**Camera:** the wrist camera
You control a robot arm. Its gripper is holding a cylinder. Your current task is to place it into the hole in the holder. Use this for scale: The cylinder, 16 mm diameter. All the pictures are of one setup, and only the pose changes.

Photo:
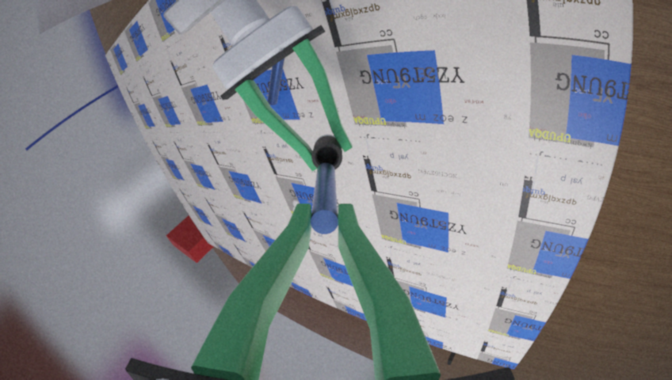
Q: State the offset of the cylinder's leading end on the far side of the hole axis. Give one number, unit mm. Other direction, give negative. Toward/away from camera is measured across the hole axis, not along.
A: 4.6
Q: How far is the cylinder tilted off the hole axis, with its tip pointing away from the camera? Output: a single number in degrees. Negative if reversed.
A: 2
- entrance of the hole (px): [327, 157]
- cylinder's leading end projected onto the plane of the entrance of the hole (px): [326, 162]
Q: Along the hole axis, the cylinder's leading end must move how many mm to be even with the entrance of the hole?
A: Can't tell exactly at this size: probably 15 to 44 mm. A closer look would settle it.

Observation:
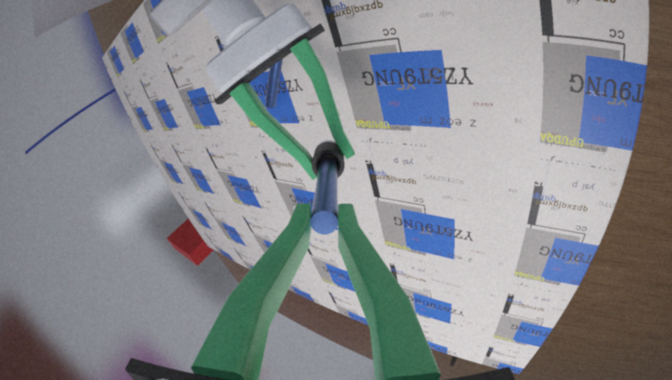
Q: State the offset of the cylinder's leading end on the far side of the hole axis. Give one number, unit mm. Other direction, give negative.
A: 0.0
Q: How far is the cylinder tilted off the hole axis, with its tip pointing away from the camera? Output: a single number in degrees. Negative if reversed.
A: 0
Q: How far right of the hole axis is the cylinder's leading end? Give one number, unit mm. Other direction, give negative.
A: 0.0
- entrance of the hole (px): [328, 165]
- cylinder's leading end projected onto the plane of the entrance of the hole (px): [328, 165]
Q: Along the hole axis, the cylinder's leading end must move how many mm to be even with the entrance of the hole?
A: Can't tell exactly at this size: probably 0 to 23 mm. A closer look would settle it.

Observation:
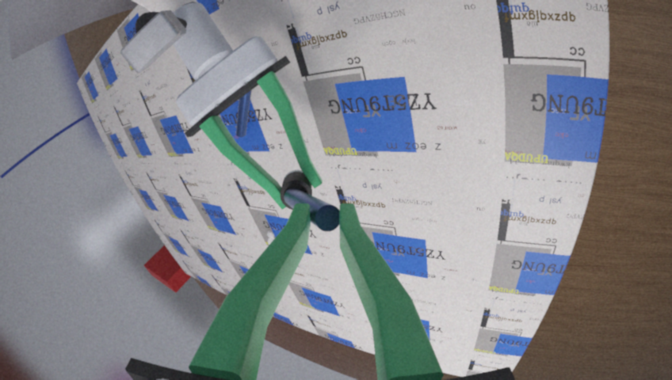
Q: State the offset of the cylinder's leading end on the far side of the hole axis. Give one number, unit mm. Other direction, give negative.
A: -2.2
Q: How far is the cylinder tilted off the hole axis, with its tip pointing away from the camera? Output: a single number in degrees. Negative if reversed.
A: 15
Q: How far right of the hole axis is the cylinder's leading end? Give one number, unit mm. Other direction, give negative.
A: -2.6
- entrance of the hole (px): [296, 195]
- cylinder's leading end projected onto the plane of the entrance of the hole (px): [293, 192]
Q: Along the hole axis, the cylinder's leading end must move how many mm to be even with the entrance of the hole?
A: Can't tell exactly at this size: probably 0 to 28 mm. A closer look would settle it.

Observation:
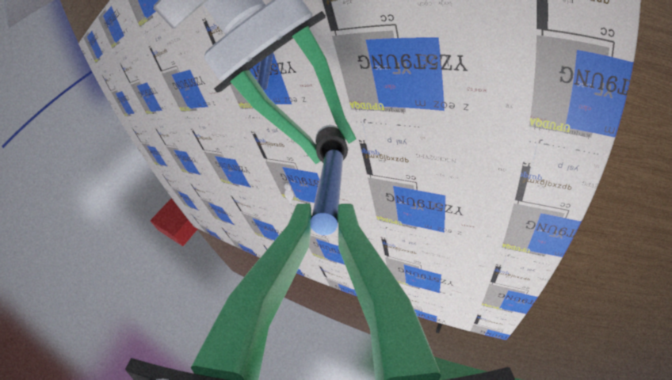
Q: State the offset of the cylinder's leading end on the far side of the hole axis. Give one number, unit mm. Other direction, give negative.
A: -1.0
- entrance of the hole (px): [332, 150]
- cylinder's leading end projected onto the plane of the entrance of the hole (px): [332, 149]
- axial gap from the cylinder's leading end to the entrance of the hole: 20.1 mm

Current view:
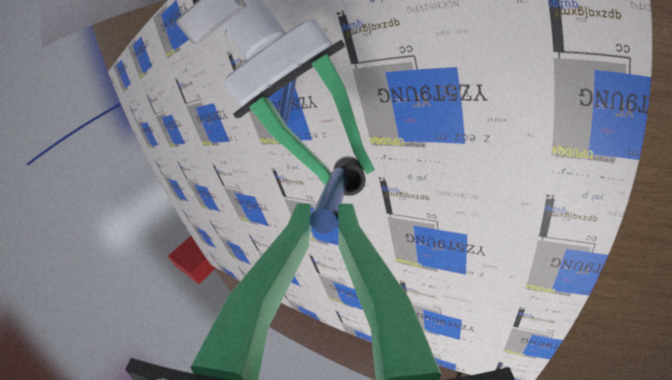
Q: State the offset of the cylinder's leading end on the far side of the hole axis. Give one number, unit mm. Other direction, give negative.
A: -5.5
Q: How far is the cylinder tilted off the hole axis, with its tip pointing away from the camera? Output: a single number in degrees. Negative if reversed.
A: 2
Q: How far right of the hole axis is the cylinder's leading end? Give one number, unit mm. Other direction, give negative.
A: -8.5
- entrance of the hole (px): [349, 180]
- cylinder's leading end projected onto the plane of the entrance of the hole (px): [339, 175]
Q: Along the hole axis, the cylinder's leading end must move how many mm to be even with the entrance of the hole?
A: Can't tell exactly at this size: probably 0 to 20 mm. A closer look would settle it.
